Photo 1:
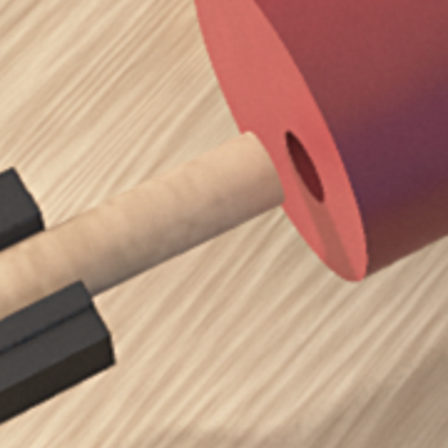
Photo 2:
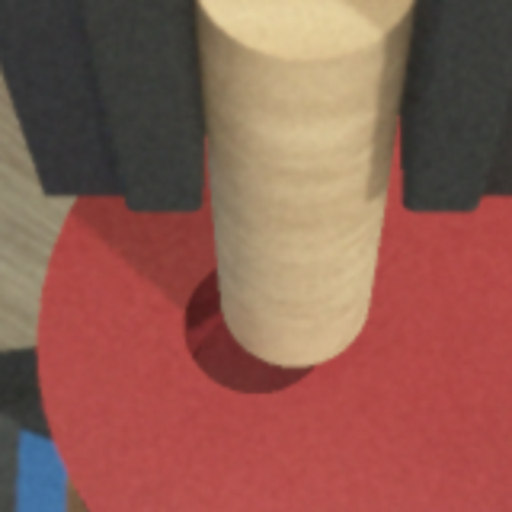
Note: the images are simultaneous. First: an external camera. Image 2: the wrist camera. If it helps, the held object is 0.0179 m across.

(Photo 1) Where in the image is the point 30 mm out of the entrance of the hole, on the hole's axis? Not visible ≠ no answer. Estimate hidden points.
[185, 226]
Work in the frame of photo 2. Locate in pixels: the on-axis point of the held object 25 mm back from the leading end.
[297, 215]
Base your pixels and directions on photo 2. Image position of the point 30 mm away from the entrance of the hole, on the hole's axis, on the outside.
[252, 233]
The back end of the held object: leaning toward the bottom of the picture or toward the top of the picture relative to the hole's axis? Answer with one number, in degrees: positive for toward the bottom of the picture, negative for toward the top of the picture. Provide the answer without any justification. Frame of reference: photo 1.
0
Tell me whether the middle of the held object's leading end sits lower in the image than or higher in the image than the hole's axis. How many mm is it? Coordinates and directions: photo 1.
Higher, 3.7 mm
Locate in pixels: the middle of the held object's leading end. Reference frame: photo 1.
[265, 167]
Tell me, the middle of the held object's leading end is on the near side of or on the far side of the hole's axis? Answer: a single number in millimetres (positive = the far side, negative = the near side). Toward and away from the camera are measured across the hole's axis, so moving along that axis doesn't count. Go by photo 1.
3.1
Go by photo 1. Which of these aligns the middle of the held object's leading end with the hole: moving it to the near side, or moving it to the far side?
Near side
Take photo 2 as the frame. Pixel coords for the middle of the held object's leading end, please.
[295, 295]
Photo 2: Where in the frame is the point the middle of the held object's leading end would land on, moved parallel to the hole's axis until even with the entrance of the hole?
[294, 315]
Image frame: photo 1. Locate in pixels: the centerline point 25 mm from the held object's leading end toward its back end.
[165, 216]
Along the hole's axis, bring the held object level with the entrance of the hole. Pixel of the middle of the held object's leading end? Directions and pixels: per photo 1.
[294, 153]
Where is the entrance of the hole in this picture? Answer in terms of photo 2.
[256, 324]
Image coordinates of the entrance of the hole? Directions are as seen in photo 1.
[304, 166]
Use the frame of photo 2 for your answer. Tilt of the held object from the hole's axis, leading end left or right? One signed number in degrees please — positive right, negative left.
0
